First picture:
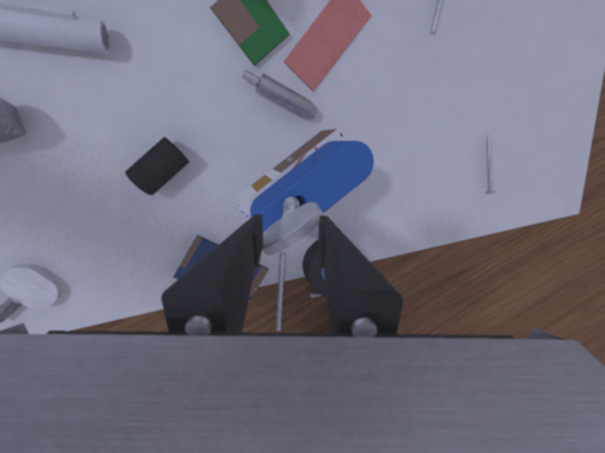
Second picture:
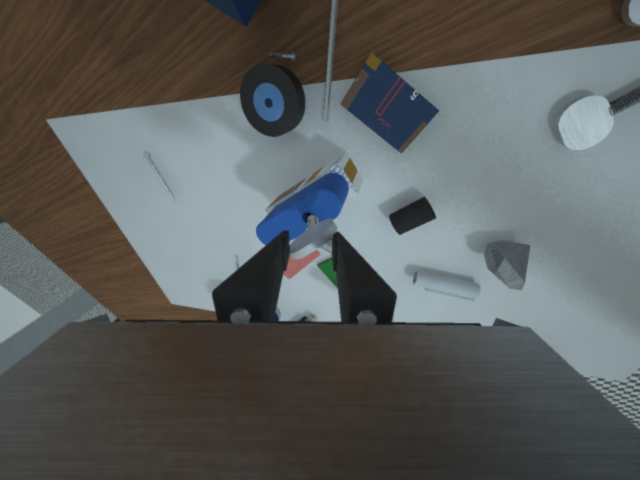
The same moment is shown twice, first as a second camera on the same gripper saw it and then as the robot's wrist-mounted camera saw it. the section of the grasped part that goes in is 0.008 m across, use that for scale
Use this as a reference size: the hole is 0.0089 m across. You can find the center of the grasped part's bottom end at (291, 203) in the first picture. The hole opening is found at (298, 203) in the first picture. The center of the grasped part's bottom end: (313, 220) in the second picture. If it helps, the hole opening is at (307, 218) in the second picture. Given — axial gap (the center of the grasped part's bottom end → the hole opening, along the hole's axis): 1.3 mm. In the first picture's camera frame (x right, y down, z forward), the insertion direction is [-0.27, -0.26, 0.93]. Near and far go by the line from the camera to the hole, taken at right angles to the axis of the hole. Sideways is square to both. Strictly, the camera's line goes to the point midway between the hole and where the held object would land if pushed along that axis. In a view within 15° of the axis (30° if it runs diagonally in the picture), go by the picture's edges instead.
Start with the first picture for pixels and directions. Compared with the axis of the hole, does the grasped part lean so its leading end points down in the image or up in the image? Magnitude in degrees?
10 degrees up

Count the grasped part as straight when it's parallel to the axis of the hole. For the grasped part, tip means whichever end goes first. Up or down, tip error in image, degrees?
Up 10°

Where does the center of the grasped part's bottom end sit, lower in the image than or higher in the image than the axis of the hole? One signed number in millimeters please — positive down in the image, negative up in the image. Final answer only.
-1

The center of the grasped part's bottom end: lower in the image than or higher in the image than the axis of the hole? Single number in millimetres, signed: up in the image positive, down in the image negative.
1

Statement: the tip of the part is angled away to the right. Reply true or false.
true
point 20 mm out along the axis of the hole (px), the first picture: (309, 211)
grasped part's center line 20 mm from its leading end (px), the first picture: (290, 219)
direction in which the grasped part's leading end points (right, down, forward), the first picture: [-0.01, -0.43, 0.90]
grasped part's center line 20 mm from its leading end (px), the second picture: (312, 232)
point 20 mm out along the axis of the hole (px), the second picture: (298, 233)
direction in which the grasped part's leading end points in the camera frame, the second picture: [-0.01, -0.43, 0.90]
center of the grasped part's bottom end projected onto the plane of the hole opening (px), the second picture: (313, 219)
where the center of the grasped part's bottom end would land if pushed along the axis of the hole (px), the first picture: (291, 203)
